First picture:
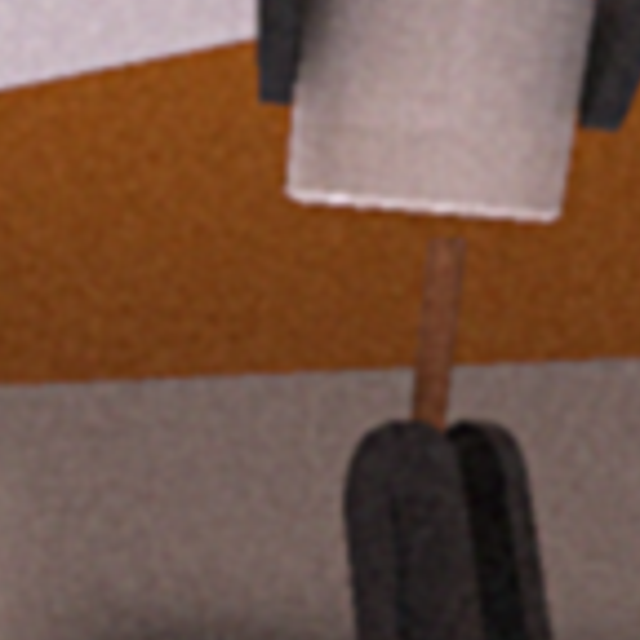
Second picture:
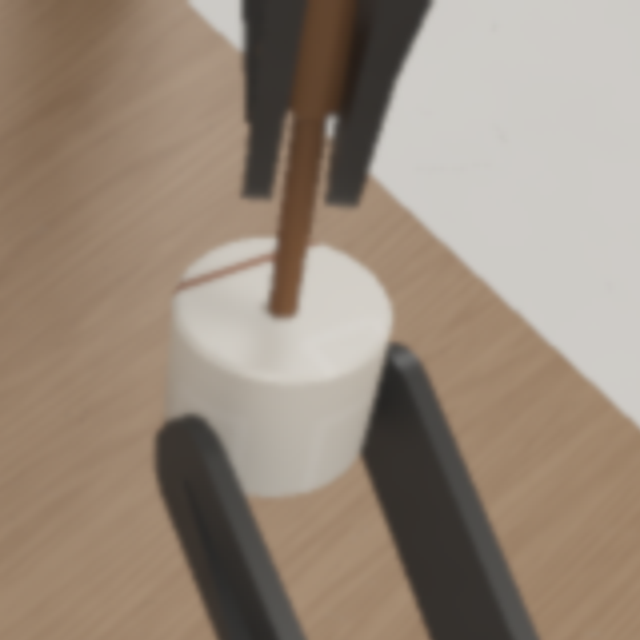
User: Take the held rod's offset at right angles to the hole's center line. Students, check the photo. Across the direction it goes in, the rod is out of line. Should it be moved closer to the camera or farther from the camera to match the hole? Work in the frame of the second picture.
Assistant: Farther
